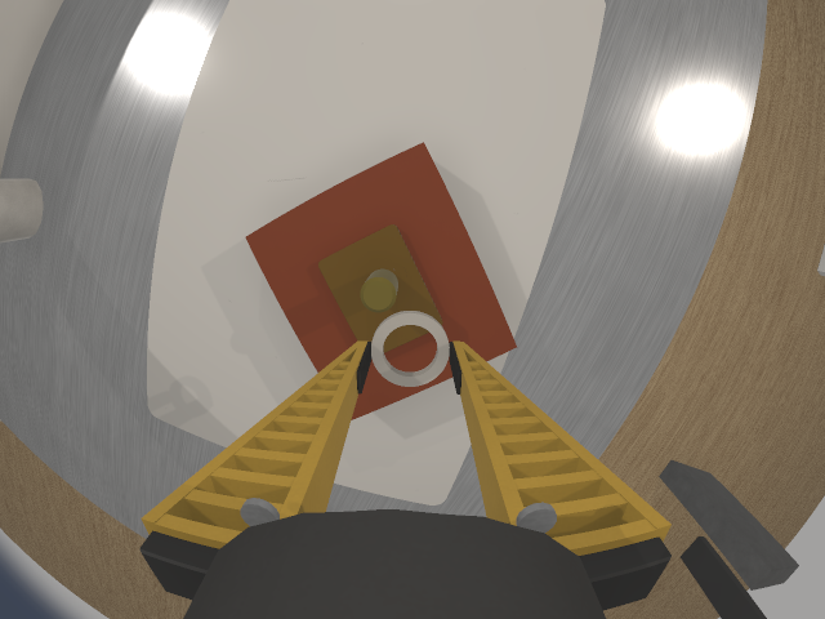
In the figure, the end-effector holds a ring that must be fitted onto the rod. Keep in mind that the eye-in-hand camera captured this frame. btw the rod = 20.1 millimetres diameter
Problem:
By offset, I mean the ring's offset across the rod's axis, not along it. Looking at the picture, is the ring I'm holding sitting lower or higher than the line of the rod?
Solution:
lower
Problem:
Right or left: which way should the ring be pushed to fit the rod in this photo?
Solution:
It should be pushed to the left.
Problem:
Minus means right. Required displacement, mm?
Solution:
17.6 mm
